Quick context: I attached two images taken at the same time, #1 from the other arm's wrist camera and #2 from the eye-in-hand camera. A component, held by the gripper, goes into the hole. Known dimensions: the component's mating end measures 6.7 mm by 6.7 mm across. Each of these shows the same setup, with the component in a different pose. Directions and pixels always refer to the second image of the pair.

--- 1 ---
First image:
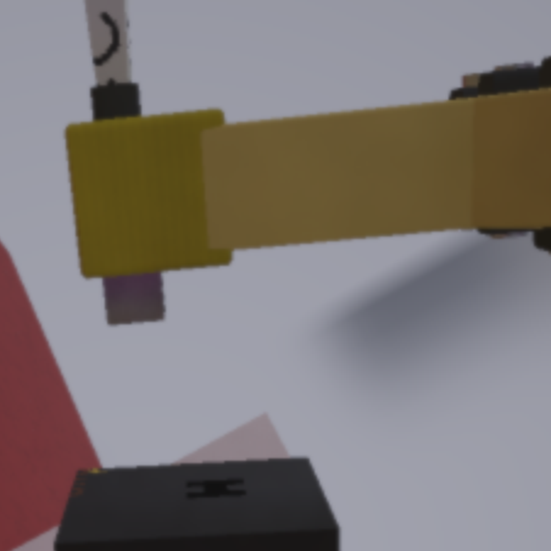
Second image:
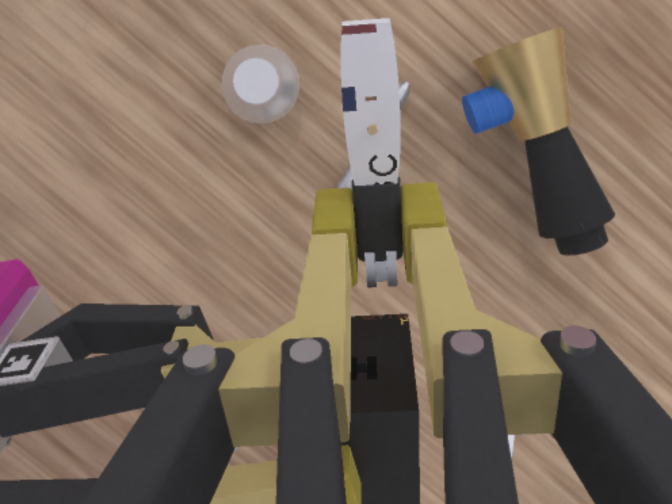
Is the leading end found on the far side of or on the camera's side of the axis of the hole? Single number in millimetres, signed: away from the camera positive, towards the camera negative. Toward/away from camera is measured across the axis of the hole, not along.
8.1
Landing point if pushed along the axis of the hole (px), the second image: x=384, y=341

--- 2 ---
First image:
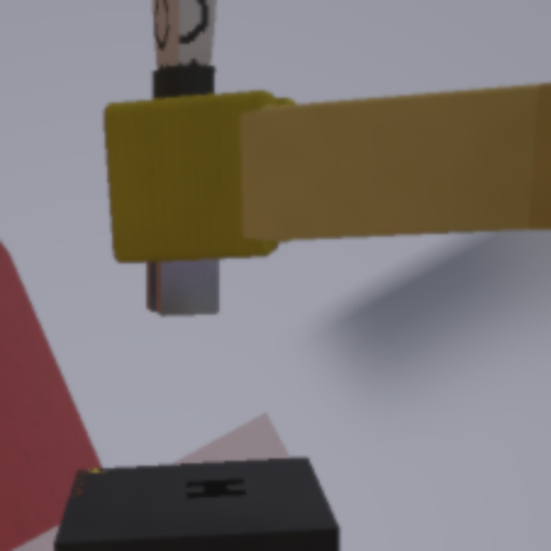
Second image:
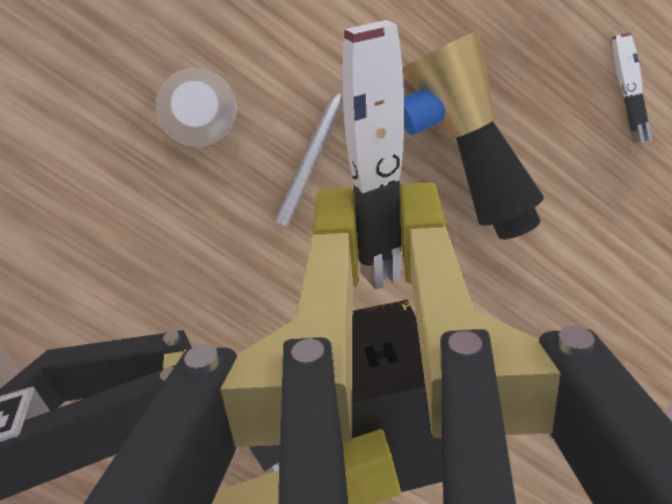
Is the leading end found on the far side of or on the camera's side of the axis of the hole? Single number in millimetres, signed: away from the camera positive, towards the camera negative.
3.2
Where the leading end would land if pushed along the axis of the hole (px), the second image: x=384, y=344

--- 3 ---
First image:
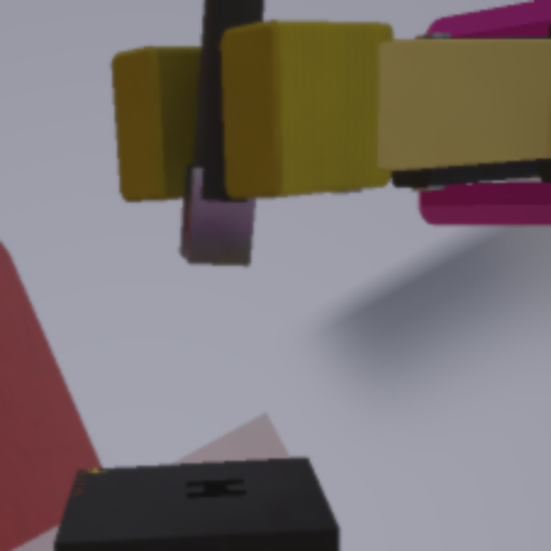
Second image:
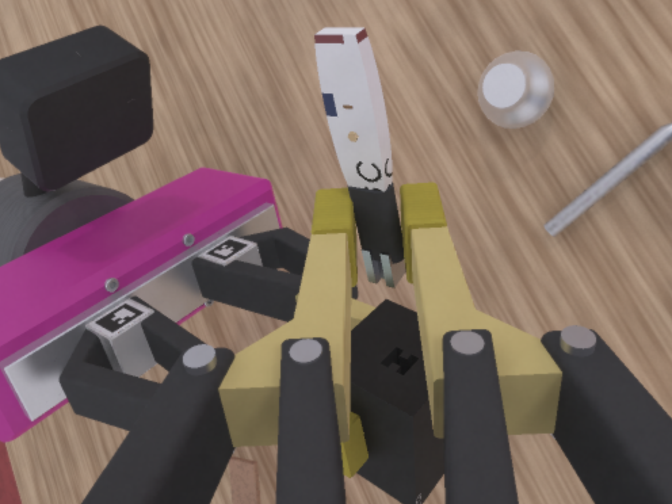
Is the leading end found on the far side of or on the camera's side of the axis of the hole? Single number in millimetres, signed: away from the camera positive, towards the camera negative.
0.2
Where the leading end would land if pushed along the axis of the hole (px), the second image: x=393, y=360

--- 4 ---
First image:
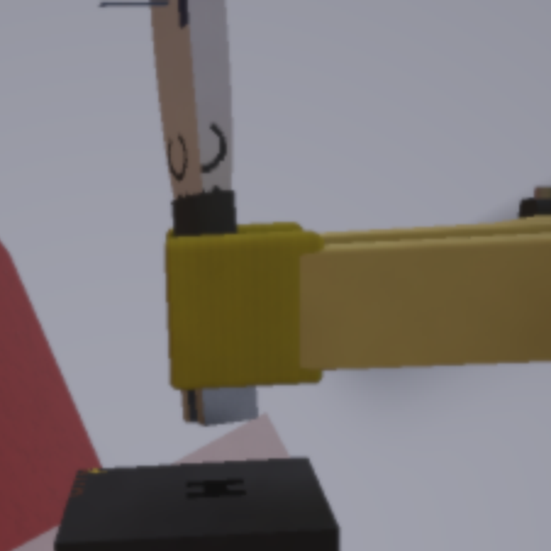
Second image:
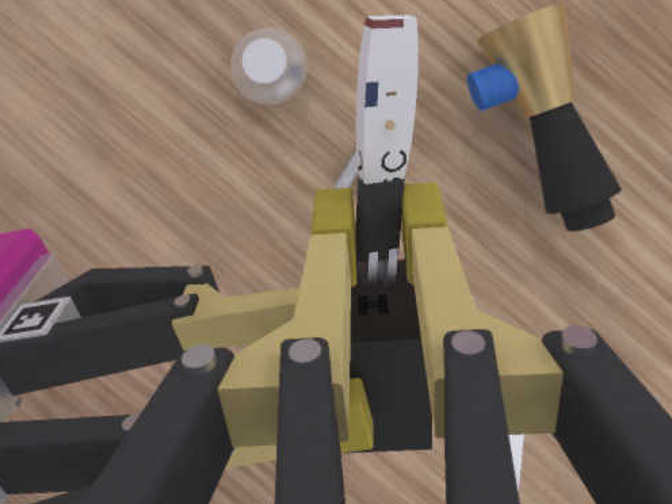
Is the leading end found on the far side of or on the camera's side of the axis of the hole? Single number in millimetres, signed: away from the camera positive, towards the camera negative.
-1.0
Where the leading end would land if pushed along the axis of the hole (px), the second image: x=377, y=306

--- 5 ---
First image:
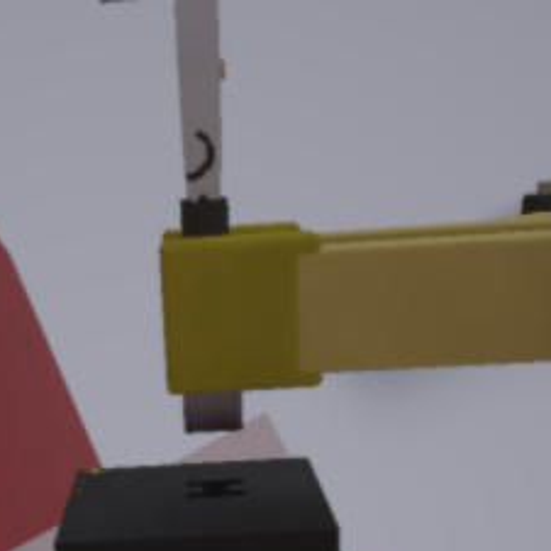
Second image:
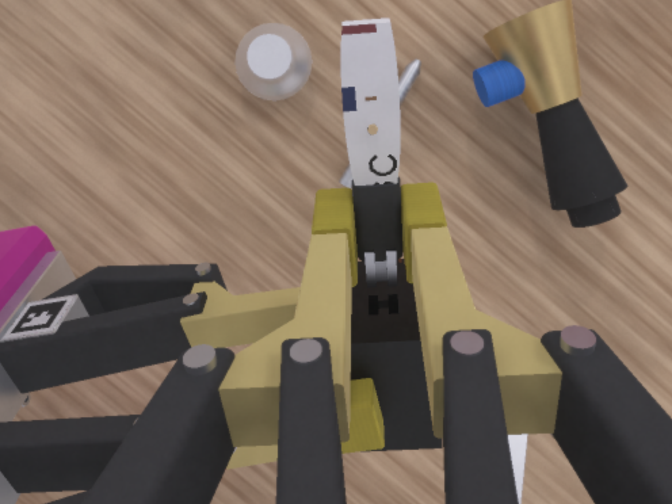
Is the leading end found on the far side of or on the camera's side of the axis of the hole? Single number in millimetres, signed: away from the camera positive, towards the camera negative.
0.0
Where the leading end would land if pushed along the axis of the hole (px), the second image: x=383, y=304
